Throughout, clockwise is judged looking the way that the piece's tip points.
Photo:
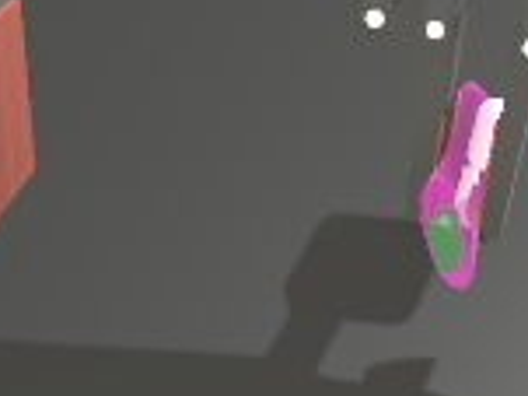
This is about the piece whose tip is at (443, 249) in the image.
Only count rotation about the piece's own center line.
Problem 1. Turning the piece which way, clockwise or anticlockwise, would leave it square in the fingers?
Anticlockwise
